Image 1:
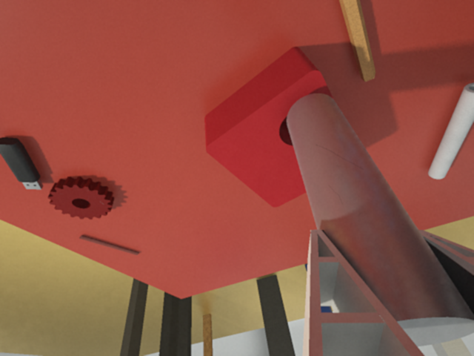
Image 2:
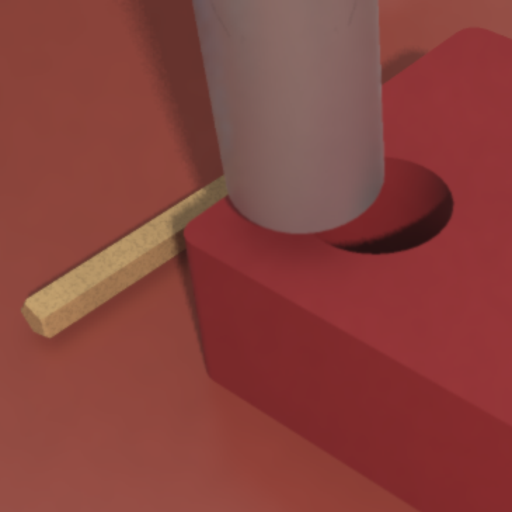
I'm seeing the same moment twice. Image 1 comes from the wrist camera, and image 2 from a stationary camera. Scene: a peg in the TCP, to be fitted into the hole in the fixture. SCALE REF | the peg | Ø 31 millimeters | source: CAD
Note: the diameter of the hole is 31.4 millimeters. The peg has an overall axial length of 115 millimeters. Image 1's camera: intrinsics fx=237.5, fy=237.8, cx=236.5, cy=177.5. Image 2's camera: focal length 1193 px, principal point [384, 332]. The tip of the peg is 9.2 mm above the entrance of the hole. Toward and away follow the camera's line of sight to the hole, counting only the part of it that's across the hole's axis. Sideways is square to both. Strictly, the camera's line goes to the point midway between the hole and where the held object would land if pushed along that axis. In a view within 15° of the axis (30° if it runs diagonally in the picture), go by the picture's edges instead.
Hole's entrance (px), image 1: [301, 127]
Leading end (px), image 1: [311, 117]
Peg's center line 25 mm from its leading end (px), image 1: [322, 140]
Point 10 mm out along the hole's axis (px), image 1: [306, 136]
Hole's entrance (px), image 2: [376, 203]
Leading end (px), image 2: [305, 174]
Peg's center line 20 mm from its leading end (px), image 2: [296, 96]
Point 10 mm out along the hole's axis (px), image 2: [375, 163]
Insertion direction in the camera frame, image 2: [0.01, 0.71, 0.71]
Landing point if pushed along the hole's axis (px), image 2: [307, 211]
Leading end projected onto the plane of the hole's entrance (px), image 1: [307, 109]

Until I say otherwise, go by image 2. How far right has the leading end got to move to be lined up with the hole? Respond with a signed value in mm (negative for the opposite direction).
13.9

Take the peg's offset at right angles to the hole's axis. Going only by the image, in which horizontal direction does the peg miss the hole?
Leftward

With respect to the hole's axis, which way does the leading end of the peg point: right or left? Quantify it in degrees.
1° right

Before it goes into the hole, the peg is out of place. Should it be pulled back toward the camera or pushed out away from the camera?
Pushed out

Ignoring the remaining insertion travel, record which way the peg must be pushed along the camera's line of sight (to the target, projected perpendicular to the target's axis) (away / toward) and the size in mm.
Away, 1.8 mm

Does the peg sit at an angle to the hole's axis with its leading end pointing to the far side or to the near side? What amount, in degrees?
7° to the far side

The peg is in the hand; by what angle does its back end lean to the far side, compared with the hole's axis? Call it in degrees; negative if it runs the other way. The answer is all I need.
-7

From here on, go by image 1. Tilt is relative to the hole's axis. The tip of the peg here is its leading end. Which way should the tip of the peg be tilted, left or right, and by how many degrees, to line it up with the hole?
Left, 4 degrees

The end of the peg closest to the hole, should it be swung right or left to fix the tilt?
It should be swung left.
